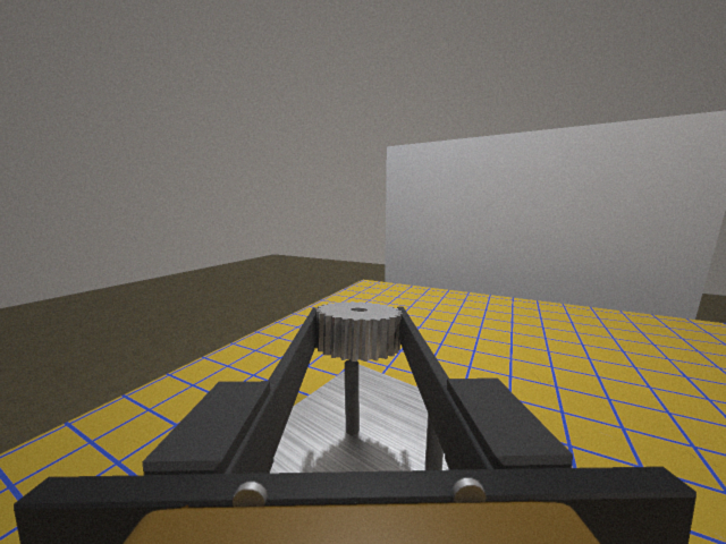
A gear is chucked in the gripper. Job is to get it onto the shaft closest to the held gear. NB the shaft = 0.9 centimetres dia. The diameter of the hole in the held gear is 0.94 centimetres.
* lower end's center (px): (357, 345)
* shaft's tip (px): (351, 363)
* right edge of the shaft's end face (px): (358, 362)
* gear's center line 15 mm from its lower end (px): (358, 318)
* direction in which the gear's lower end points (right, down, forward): [-0.04, 1.00, 0.09]
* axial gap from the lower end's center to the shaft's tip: 16.5 mm
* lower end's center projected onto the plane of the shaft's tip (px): (357, 371)
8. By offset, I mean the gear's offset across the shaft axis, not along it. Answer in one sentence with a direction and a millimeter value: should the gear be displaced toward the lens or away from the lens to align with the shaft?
It should be displaced 9.5 mm away from the lens.
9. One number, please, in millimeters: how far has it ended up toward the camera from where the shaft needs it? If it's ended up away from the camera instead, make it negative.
+9.5 mm
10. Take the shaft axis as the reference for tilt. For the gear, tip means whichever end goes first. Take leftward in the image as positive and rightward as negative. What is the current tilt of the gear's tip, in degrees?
3°
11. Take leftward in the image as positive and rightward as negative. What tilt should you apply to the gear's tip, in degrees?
-3°
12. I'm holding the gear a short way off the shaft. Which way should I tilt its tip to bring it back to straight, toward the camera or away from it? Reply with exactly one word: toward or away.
away
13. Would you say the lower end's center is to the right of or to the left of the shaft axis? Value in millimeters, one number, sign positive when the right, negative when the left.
3.7
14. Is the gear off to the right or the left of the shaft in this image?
The right
